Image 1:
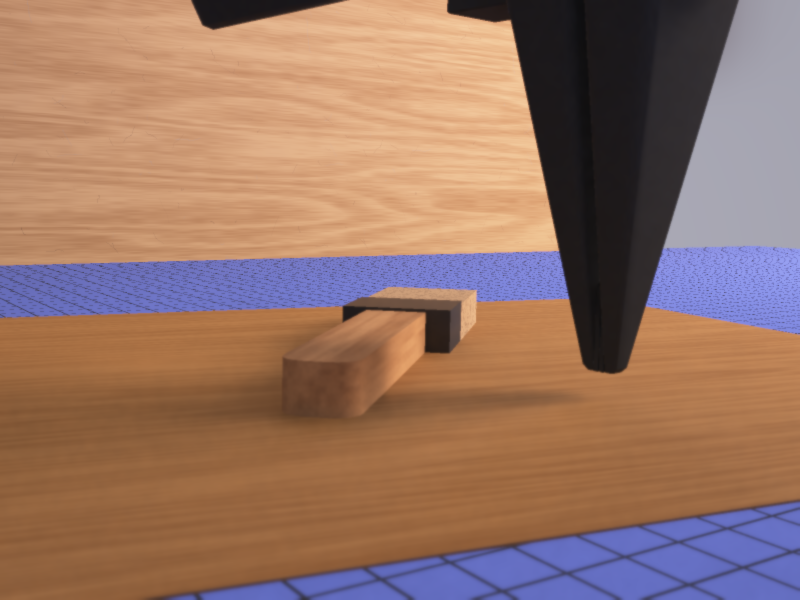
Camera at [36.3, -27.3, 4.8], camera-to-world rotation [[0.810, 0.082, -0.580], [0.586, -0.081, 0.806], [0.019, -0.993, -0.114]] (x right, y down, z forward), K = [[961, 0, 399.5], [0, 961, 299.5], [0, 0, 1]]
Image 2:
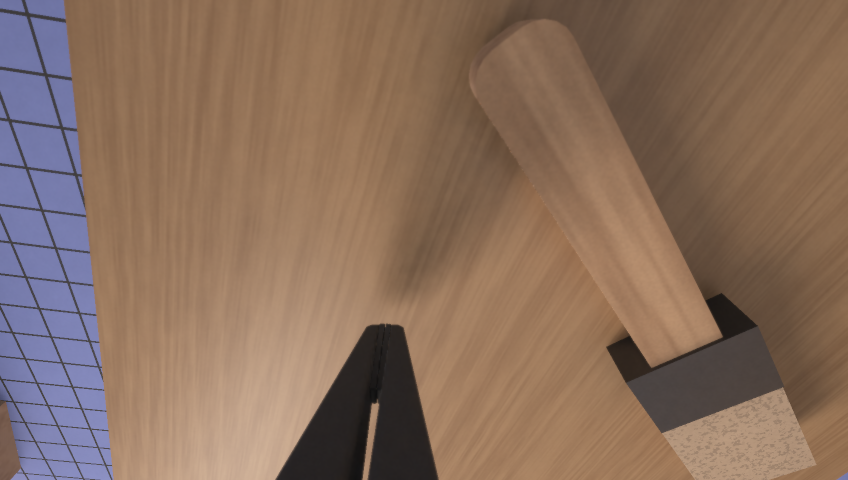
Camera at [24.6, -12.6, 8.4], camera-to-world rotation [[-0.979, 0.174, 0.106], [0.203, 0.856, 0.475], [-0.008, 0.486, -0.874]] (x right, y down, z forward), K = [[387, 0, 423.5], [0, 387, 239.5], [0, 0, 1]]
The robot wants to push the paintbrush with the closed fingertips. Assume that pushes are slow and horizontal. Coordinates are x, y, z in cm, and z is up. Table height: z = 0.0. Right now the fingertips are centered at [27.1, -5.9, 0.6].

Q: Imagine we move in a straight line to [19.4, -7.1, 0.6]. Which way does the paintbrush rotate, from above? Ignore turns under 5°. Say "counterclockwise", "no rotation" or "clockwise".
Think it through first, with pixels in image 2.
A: The push goes from [385, 330] to [695, 241].
In image 2, it goes mostly right.
The center of mass is at [674, 339].
The push's line passes above the center of mass.
Pushing right, above the center of mass, turns it clockwise.
Answer: clockwise
